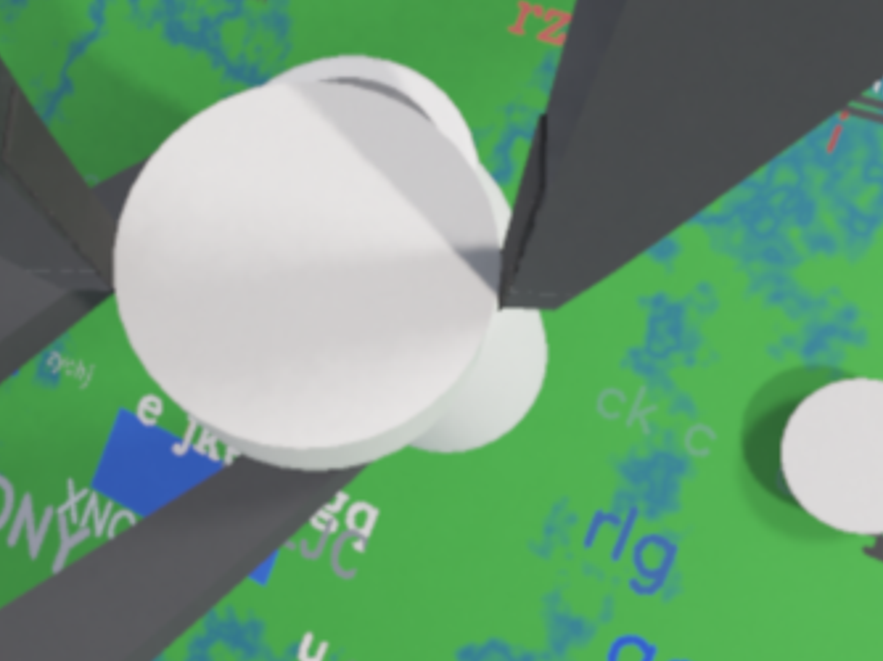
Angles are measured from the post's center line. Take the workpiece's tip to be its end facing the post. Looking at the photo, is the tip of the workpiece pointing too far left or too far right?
It's pointing too far left.
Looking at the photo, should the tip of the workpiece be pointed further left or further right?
It should be pointed further right.
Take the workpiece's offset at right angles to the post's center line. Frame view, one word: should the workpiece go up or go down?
up
